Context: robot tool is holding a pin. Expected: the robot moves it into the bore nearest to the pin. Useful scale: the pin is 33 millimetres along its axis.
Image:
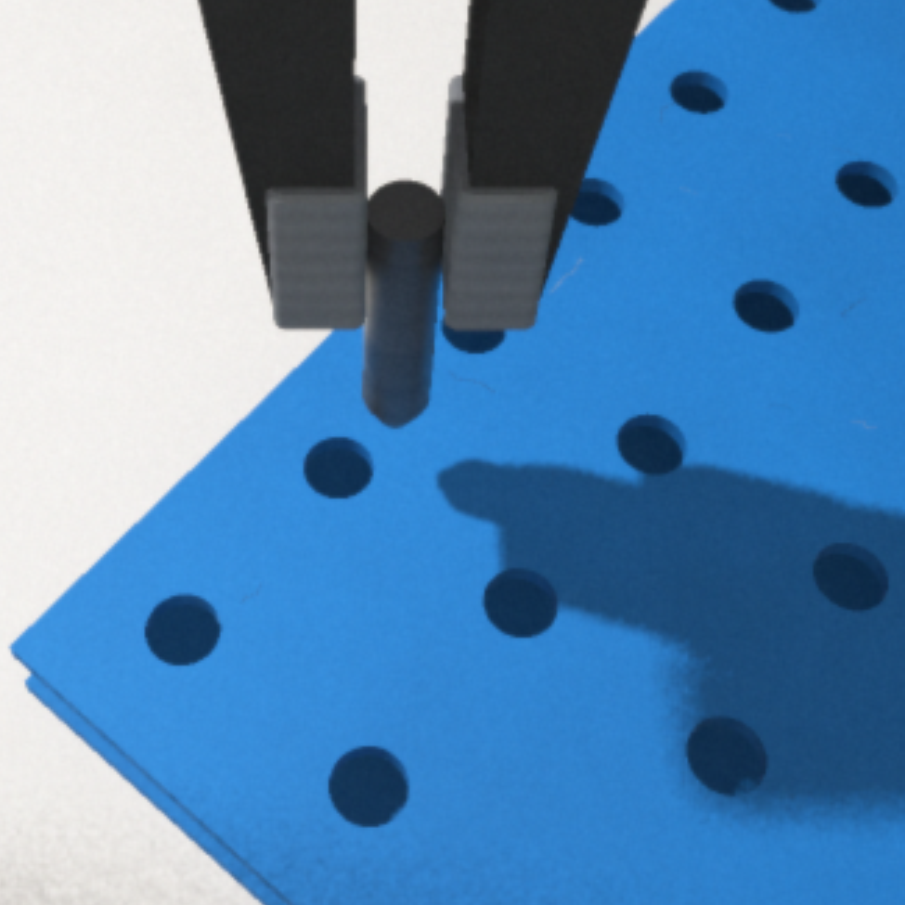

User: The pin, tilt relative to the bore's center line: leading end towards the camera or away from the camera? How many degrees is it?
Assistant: 0°
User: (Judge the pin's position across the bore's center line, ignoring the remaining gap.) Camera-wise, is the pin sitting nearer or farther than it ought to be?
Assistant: farther
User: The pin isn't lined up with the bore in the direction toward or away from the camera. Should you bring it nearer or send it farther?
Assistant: Nearer
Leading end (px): (395, 415)
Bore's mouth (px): (338, 467)
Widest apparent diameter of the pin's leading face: 31 px
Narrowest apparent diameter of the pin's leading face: 26 px
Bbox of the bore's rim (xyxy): [303, 436, 373, 498]
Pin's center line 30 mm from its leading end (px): (404, 233)
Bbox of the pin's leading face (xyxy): [379, 402, 410, 428]
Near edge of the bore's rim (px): (337, 498)
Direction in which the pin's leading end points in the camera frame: [0.00, 0.61, 0.79]
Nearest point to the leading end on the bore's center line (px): (338, 419)
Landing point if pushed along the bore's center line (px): (392, 463)
